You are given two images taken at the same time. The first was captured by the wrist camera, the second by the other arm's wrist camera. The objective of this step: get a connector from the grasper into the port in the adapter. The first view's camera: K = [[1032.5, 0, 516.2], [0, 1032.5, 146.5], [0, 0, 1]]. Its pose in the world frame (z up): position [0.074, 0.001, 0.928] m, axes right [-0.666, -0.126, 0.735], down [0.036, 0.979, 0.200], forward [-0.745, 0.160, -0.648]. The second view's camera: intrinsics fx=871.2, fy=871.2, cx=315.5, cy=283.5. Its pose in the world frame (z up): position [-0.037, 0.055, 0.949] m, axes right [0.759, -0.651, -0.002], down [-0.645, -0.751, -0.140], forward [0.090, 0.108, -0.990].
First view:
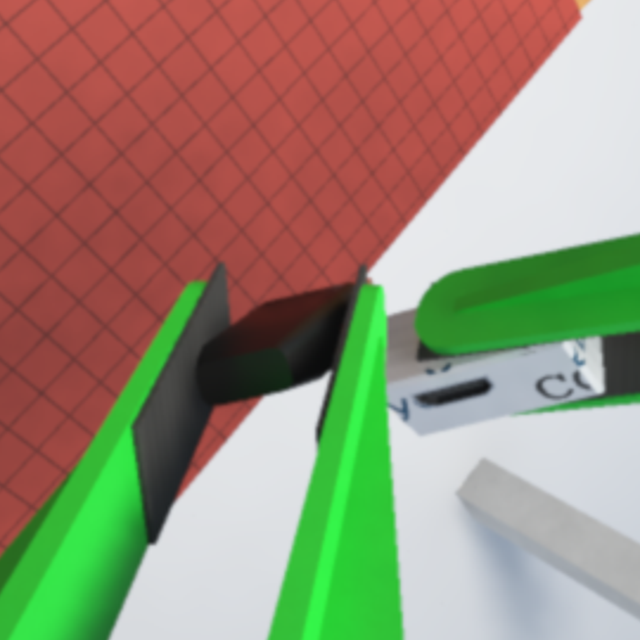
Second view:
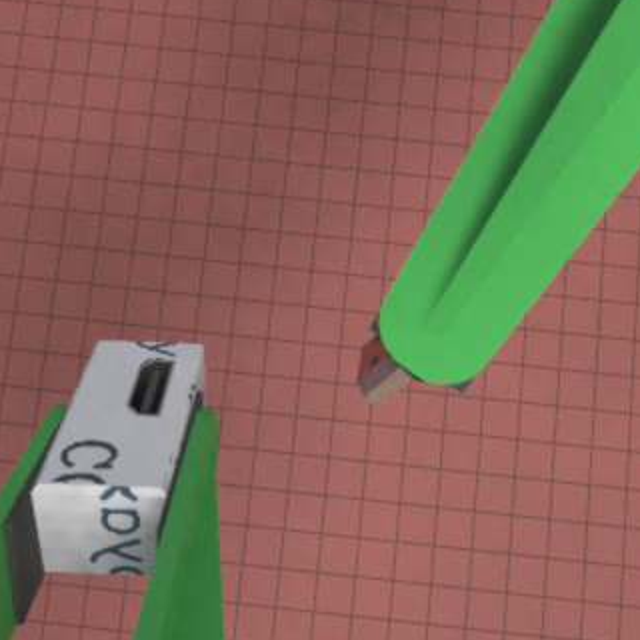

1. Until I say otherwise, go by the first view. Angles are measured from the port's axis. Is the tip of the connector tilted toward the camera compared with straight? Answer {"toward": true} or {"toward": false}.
{"toward": false}

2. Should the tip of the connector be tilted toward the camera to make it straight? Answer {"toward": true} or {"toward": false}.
{"toward": true}

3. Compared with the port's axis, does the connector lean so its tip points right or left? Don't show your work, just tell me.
right

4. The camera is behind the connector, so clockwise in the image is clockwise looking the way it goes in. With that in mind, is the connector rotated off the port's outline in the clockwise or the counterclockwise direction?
It's rotated off in the clockwise direction.

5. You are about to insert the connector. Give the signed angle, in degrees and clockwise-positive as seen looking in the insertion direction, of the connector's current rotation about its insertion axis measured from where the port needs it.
+6°

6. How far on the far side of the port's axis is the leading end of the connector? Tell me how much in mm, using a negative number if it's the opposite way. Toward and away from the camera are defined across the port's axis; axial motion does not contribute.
-27.9

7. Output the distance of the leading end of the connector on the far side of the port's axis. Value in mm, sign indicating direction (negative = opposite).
-27.9
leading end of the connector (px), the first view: (334, 300)
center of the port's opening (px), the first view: (455, 393)
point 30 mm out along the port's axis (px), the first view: (448, 560)
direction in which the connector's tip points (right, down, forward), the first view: [0.15, -0.12, 0.98]
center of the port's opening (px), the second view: (150, 386)
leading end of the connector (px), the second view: (368, 372)
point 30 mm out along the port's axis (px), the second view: (137, 215)
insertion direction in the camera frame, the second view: [-0.03, 0.87, 0.48]
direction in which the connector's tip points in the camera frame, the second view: [-0.64, 0.60, 0.48]
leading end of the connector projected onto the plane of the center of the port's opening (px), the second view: (368, 381)
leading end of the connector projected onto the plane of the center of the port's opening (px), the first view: (335, 291)

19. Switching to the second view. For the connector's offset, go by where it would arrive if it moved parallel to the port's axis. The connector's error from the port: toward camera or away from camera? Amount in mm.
Away from camera, 0.9 mm.

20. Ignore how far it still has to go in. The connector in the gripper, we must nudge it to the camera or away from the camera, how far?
To the camera, 0.9 mm.
